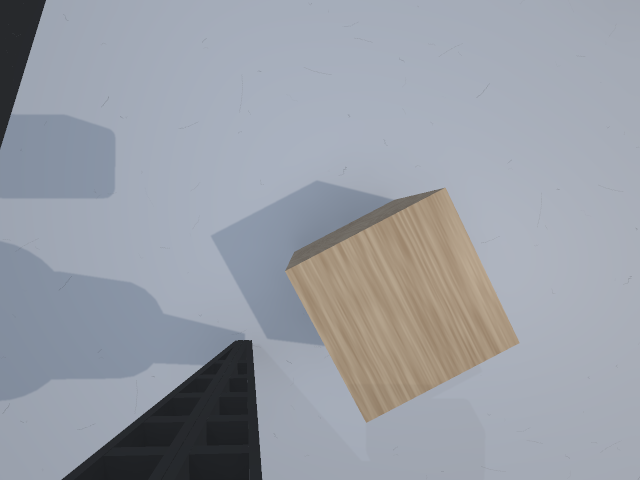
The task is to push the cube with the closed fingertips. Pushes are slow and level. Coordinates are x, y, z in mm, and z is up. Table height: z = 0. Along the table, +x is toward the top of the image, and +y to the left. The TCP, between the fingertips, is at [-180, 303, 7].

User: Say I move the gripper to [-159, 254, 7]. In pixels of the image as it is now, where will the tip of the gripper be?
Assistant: [346, 313]

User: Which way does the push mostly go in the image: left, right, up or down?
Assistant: right

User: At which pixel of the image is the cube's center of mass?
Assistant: [383, 287]

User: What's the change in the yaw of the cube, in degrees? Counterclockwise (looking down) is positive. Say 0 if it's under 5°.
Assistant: 16

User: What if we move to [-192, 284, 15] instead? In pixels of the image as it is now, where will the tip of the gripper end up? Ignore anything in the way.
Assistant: [283, 389]
